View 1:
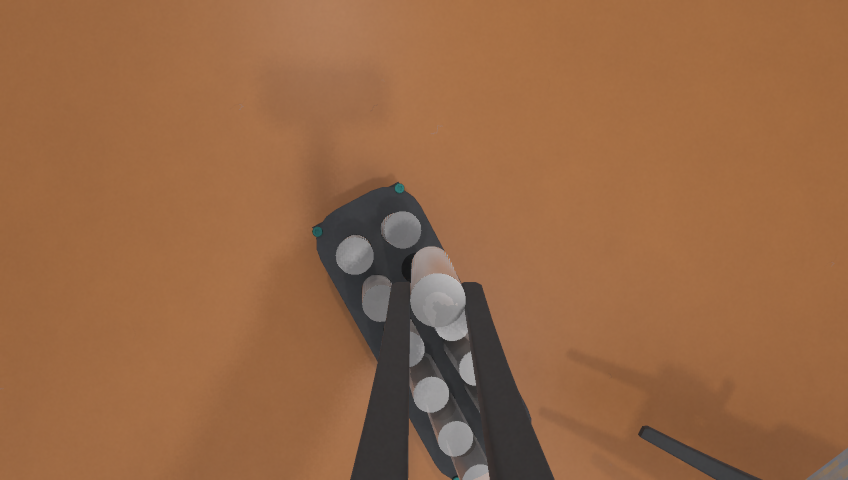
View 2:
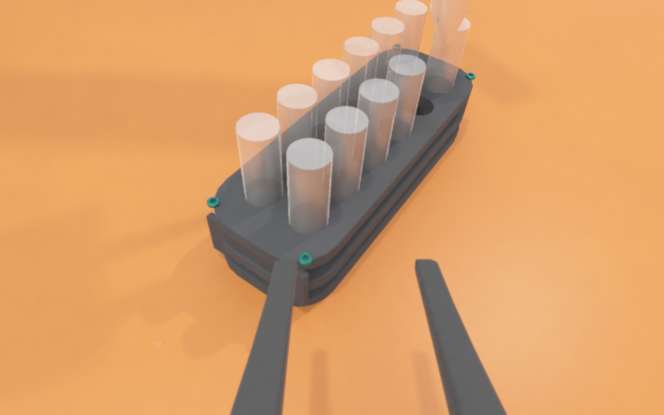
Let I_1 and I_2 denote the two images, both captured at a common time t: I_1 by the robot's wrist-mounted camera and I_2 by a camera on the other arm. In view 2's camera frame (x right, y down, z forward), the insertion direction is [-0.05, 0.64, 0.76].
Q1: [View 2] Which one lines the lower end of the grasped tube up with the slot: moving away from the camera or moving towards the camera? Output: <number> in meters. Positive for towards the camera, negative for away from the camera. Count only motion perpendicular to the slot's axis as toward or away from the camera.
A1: 0.004

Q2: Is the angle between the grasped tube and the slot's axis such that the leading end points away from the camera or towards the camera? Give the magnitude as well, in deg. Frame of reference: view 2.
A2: Towards, 1°

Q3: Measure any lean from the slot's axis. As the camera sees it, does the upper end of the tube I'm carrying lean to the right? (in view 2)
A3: No
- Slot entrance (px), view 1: (417, 268)
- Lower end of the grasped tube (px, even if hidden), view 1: (429, 259)
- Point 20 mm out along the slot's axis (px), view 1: (423, 273)
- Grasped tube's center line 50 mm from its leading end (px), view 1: (435, 289)
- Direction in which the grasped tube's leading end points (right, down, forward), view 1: [0.00, -0.14, 0.99]
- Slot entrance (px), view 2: (417, 105)
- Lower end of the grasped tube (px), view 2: (446, 41)
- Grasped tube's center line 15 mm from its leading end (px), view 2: (449, 8)
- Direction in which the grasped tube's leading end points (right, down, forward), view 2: [0.10, 0.69, 0.72]
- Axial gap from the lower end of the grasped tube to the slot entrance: 0.033 m
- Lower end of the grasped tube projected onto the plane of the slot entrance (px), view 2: (431, 102)
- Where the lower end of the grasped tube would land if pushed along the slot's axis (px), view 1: (419, 253)
